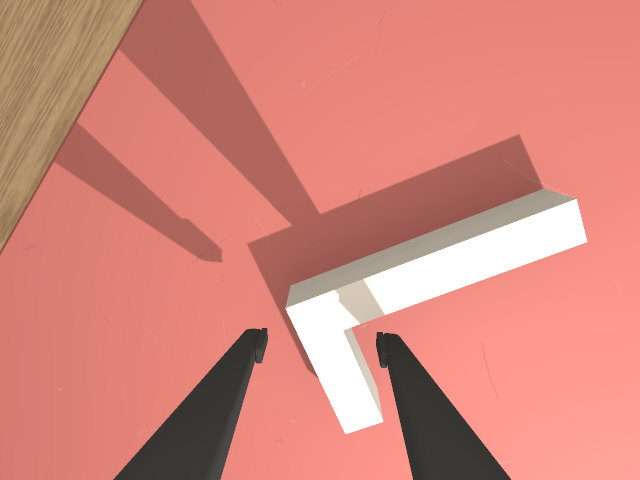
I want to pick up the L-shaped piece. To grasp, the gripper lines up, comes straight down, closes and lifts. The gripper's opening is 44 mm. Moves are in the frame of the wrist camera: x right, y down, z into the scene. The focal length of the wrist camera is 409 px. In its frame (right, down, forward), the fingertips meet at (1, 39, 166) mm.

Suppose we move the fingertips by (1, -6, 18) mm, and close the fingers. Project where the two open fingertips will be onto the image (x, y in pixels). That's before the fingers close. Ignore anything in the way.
(276, 312) and (373, 316)

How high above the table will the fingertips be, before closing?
10 mm

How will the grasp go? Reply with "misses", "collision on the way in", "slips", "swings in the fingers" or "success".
success

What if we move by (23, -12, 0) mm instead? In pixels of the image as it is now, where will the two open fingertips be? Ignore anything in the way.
(324, 304) and (433, 307)

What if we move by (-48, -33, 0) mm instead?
(150, 252) and (258, 256)

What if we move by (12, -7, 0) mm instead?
(297, 317) and (405, 320)

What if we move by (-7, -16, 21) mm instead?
(258, 290) and (354, 293)

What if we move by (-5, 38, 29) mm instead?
(264, 399) and (356, 403)
